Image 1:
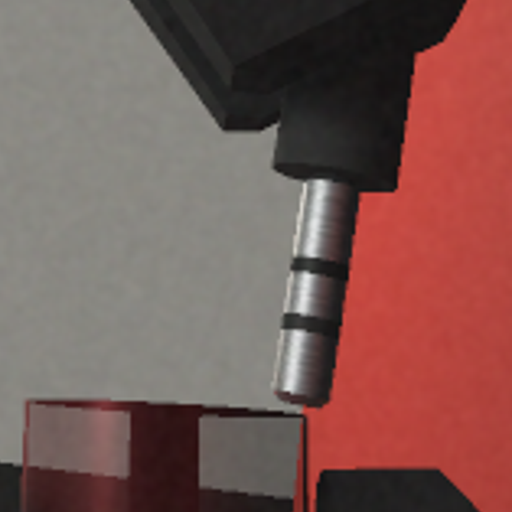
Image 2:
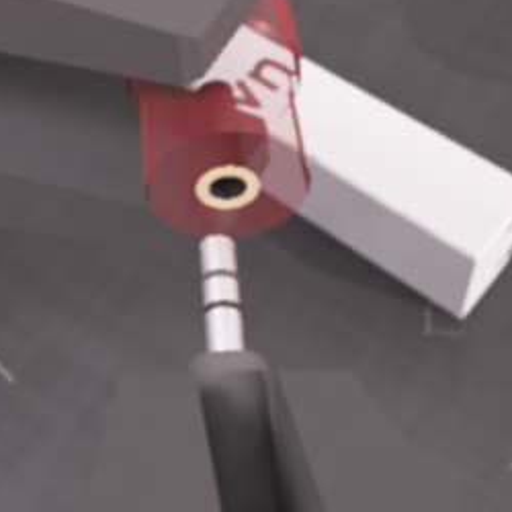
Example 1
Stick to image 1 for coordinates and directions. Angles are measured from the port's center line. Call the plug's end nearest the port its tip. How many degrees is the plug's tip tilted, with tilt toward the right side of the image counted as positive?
-9°
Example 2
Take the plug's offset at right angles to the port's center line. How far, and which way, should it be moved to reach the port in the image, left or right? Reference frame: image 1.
8.1 mm left
